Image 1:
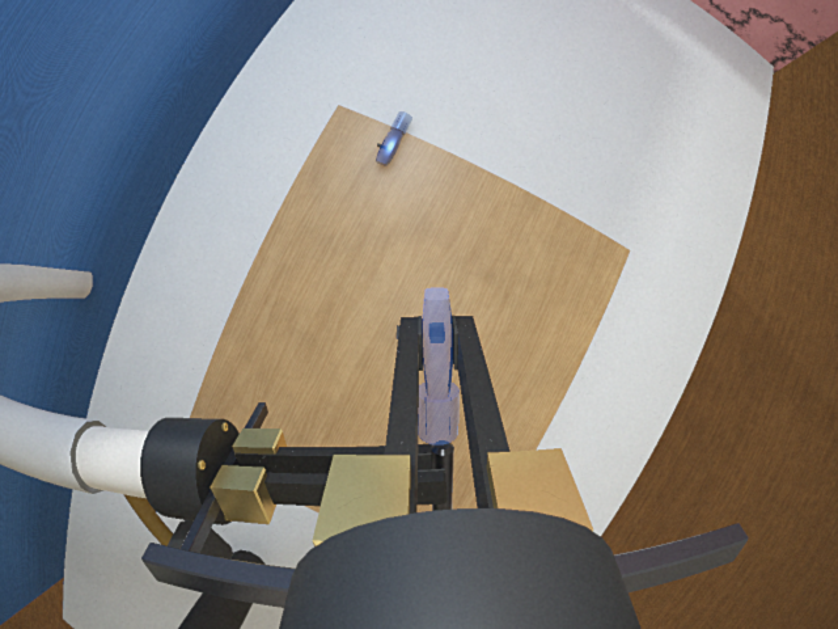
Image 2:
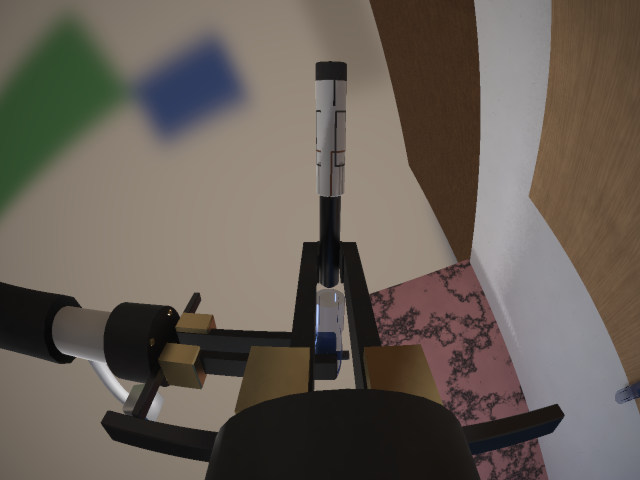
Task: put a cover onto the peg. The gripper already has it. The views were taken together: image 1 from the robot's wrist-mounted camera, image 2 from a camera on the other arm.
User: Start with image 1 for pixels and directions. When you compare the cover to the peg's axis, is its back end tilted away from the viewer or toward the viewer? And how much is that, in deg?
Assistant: 0 degrees
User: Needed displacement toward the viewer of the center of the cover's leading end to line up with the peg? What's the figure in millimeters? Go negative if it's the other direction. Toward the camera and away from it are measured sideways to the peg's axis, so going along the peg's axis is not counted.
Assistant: -0.1
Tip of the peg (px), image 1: [442, 444]
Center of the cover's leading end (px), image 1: [438, 432]
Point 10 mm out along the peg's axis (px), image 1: [442, 429]
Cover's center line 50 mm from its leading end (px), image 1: [437, 340]
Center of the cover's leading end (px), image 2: [329, 297]
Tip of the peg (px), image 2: [329, 284]
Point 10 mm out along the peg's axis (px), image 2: [328, 298]
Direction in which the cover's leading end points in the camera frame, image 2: [0.00, -0.91, -0.42]
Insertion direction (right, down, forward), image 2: [0.00, -0.91, -0.42]
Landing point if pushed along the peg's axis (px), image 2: [329, 286]
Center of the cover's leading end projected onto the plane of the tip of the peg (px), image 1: [438, 444]
